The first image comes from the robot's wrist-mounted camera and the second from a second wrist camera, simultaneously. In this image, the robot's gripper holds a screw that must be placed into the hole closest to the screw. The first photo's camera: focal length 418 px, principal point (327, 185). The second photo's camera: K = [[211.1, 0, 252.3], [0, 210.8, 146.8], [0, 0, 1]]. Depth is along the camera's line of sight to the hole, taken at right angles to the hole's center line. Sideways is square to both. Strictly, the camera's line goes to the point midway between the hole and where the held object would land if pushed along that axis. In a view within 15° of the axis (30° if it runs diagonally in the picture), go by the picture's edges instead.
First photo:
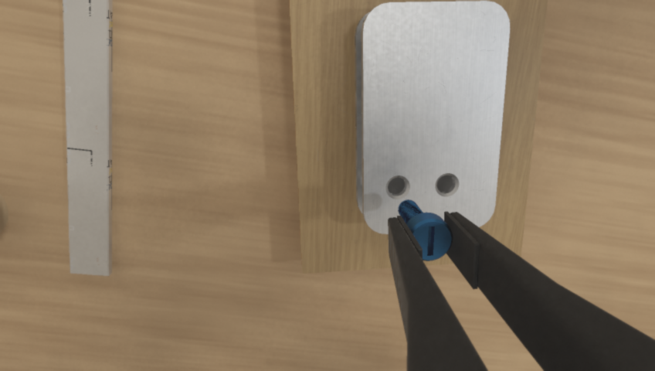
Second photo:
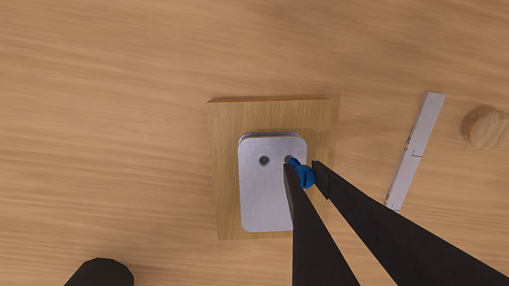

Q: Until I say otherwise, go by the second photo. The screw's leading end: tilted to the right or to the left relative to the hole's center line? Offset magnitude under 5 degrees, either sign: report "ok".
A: ok

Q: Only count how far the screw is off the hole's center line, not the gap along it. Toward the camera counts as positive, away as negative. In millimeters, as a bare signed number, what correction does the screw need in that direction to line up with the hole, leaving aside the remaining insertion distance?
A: -4.1

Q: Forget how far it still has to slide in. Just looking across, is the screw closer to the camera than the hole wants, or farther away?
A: closer
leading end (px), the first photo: (407, 208)
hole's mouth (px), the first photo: (397, 187)
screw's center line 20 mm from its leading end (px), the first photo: (421, 227)
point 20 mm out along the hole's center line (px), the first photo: (410, 201)
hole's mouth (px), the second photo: (289, 160)
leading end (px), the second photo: (293, 162)
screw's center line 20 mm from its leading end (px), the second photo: (300, 172)
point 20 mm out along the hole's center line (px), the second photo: (294, 169)
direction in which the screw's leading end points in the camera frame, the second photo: [-0.06, -0.29, 0.96]
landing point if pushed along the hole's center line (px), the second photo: (289, 155)
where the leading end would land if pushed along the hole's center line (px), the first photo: (398, 197)
